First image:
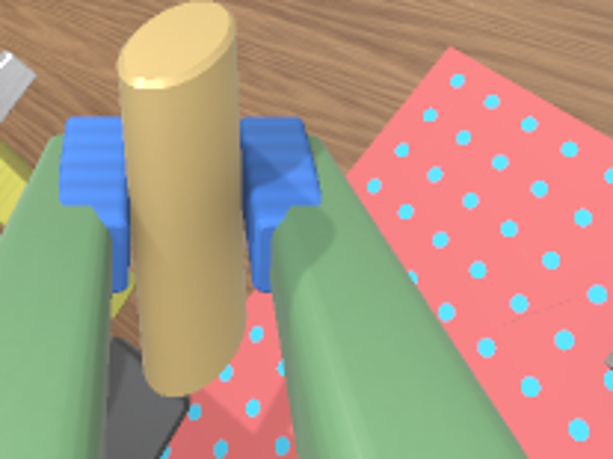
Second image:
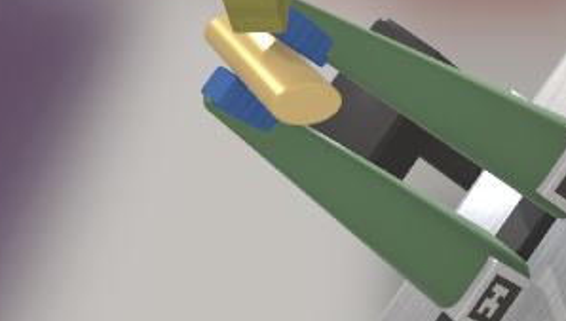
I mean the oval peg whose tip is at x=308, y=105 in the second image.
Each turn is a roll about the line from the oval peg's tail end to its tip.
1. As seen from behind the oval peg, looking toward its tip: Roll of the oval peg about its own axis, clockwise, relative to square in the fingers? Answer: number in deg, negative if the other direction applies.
29.9
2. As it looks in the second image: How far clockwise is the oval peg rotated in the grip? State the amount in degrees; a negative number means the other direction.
-29.9
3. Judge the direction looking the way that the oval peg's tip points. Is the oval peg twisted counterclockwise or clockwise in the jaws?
Clockwise
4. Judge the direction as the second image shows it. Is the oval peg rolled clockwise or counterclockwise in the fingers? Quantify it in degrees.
Counterclockwise, 29.9°
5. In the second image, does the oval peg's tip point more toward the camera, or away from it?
Toward
